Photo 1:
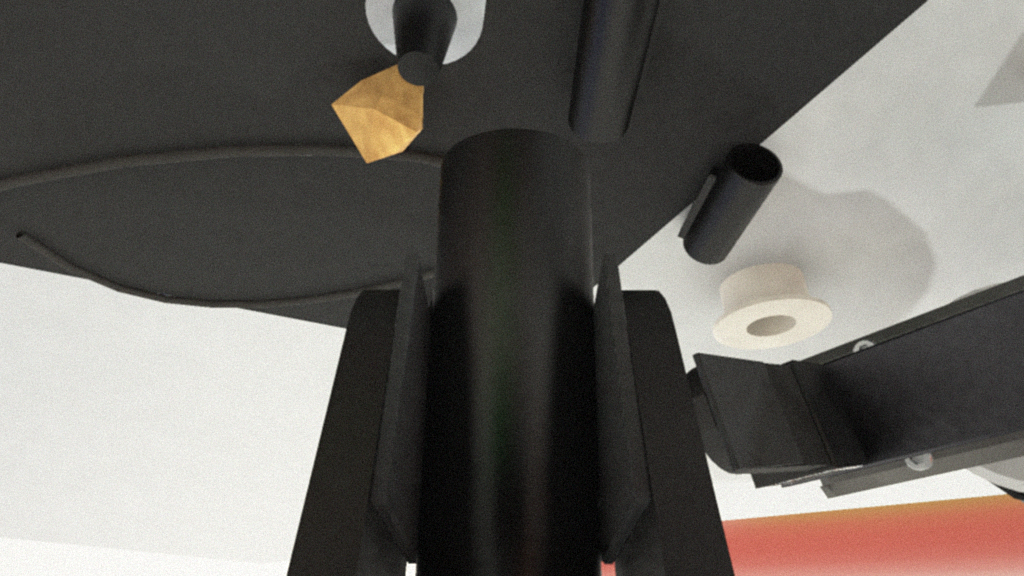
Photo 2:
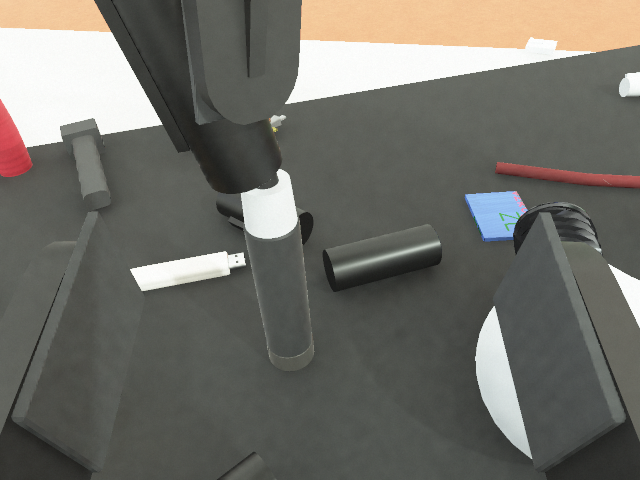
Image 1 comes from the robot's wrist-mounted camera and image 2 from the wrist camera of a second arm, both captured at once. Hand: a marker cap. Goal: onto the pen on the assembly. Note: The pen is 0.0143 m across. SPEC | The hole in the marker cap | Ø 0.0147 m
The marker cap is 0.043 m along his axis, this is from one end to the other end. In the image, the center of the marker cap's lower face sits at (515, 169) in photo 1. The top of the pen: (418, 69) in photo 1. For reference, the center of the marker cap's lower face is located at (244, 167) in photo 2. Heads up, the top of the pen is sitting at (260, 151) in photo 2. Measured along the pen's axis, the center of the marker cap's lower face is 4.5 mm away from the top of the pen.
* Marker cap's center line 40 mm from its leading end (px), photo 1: (508, 553)
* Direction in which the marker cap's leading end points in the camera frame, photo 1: [0.02, -0.95, 0.32]
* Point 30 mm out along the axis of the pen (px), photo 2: (239, 21)
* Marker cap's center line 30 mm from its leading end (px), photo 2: (185, 33)
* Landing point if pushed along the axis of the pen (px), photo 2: (248, 184)
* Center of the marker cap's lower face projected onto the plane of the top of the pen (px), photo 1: (515, 140)
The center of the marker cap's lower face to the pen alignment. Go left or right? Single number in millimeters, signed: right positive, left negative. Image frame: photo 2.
4
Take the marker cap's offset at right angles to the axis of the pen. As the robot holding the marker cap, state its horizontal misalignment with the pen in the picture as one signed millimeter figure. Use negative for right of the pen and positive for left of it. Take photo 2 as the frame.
+4 mm
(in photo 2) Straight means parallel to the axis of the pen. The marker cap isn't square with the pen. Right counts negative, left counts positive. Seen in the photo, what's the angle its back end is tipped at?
10.9°
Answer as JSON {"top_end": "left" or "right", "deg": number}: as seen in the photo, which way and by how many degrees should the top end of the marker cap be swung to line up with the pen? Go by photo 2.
{"top_end": "right", "deg": 10.9}
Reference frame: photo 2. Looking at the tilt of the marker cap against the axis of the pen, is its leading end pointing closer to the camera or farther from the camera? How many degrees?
Farther, 5.0°
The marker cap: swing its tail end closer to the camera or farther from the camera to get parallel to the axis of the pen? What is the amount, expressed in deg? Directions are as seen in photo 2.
Farther, 5.0°
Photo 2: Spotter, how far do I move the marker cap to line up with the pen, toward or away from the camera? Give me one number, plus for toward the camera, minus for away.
-14 mm
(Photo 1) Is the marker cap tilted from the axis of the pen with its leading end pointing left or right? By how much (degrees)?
Left, 0.2°
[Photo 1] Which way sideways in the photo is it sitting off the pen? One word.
right
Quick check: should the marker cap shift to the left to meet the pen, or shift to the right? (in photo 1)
It should shift to the left.
